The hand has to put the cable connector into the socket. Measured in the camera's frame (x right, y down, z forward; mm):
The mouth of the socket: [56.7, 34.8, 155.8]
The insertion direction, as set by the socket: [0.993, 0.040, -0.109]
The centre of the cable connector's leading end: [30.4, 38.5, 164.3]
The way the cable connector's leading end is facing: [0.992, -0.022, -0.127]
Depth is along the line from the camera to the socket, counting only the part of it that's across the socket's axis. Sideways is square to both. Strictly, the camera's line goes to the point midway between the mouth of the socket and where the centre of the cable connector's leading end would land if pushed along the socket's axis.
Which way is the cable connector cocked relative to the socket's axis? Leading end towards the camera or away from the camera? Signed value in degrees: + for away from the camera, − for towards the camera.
-2
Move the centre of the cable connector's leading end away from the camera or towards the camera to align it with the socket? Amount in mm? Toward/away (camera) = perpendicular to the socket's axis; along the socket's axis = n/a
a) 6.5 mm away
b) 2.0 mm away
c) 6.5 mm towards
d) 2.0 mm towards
c
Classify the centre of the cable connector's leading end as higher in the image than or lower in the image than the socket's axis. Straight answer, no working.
lower
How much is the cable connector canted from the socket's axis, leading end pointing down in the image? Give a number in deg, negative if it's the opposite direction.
-3
